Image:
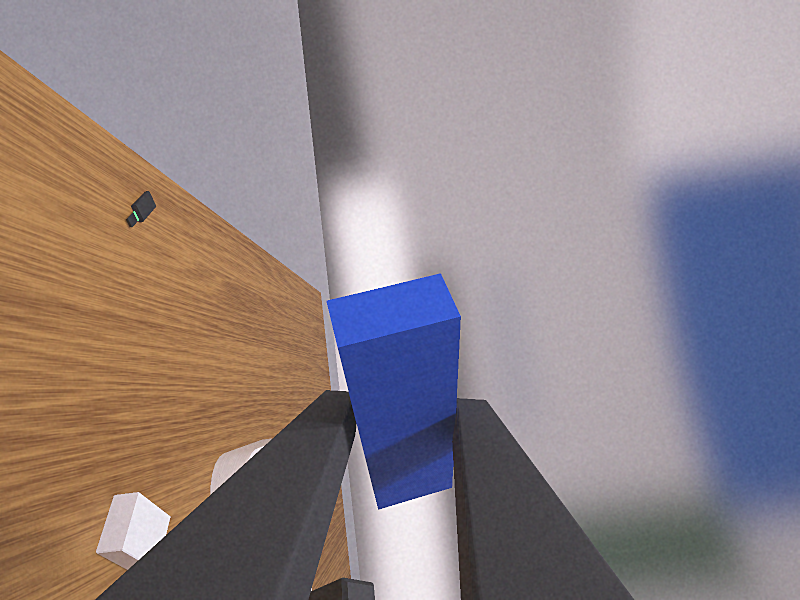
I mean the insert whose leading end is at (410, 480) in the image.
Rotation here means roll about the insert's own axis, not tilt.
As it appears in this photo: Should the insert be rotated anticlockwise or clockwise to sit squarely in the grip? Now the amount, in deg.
20 deg clockwise
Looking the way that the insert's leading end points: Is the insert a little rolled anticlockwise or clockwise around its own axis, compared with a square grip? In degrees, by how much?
20 deg anticlockwise
